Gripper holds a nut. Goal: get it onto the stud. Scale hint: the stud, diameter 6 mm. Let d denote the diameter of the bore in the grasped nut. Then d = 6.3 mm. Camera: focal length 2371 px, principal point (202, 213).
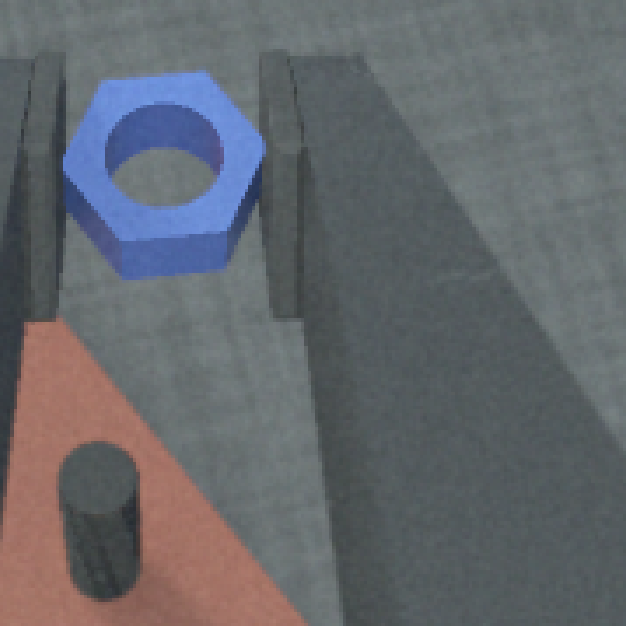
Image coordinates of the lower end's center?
(164, 198)

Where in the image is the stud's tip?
(98, 477)

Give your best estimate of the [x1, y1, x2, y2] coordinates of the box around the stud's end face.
[57, 439, 138, 516]

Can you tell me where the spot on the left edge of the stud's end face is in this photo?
(57, 479)

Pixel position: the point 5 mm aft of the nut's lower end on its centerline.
(164, 156)

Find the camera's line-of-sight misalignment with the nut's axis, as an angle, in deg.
26.8°

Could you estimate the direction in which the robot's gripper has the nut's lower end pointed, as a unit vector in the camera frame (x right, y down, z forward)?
[-0.01, 0.45, 0.90]

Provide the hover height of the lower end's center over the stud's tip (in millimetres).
44.1 mm

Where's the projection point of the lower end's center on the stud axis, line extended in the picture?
(75, 199)

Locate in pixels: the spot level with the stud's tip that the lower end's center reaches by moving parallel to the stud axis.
(166, 476)
